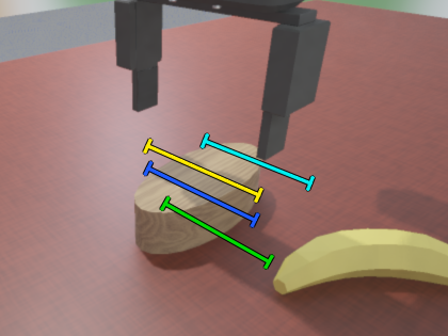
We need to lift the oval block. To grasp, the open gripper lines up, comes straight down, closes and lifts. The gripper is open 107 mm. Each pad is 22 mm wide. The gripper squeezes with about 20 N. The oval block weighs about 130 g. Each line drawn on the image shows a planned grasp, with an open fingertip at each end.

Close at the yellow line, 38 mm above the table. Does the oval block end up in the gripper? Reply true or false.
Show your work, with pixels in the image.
Open fingertips: (147, 145) and (258, 195)
Way in: clear.
Between the pads: nothing. They close 3 mm short of it.
Answer: false
